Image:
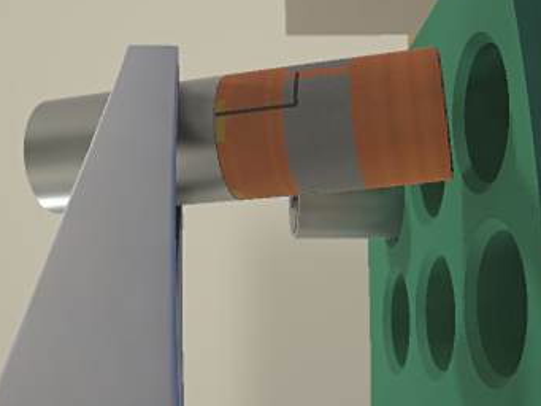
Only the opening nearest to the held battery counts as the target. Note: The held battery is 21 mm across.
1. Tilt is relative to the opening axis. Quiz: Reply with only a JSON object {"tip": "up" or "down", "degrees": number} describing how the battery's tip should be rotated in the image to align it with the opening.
{"tip": "down", "degrees": 8}
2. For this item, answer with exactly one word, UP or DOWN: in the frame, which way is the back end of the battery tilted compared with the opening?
DOWN
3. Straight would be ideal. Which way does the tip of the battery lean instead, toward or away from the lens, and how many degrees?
Toward the lens, 18°
